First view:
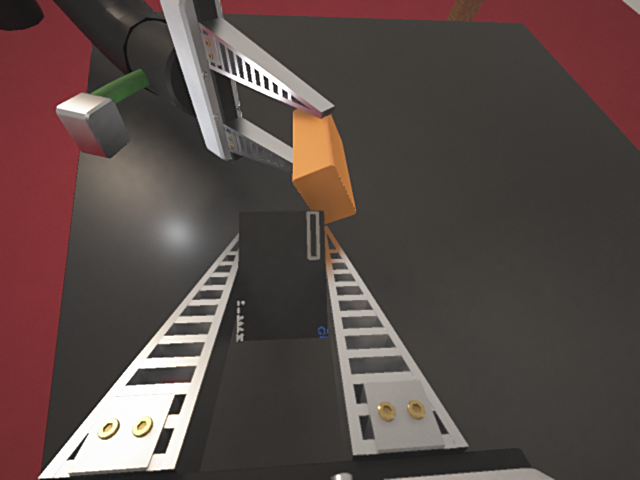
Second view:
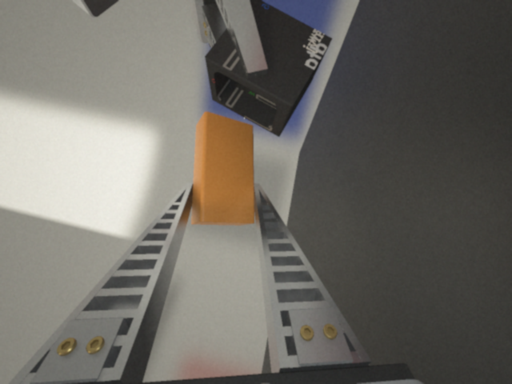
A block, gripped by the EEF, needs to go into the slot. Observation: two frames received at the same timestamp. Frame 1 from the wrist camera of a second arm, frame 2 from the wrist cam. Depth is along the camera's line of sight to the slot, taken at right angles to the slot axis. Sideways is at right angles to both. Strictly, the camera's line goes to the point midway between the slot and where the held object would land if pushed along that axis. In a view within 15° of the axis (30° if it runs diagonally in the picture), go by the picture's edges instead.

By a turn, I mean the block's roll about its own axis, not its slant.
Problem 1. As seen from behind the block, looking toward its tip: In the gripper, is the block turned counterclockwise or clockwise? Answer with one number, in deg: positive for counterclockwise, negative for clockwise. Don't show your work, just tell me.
-25.9
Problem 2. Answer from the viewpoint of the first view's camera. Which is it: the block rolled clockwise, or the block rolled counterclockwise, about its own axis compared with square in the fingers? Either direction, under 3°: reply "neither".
counterclockwise
